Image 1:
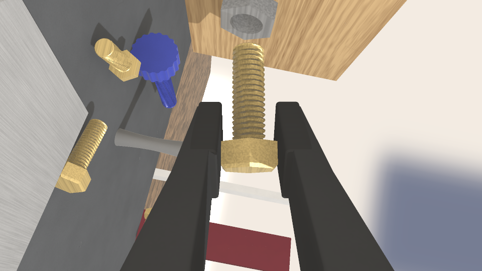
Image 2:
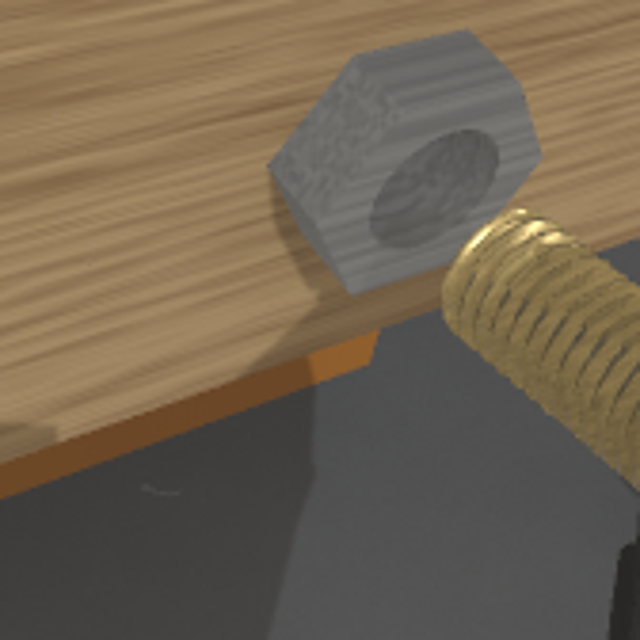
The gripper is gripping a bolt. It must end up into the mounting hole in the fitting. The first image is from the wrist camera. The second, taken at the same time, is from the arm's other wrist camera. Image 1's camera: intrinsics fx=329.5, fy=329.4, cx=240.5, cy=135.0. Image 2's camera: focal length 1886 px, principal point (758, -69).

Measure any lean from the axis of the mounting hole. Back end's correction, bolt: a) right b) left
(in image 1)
b
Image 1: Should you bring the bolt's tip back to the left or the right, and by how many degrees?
The right, 11°
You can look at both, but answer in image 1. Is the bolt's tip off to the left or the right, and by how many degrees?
The left, 11°
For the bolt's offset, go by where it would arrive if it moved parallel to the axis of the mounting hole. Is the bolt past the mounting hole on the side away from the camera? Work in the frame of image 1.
No
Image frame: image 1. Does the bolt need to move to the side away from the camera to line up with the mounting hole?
Yes
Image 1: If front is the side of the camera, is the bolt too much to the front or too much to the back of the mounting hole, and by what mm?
Too much to the front, 3.2 mm.
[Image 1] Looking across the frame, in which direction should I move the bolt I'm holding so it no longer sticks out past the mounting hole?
To the left.
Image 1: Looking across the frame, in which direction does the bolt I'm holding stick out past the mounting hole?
To the right.
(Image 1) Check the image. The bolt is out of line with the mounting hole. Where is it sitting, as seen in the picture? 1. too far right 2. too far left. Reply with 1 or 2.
1
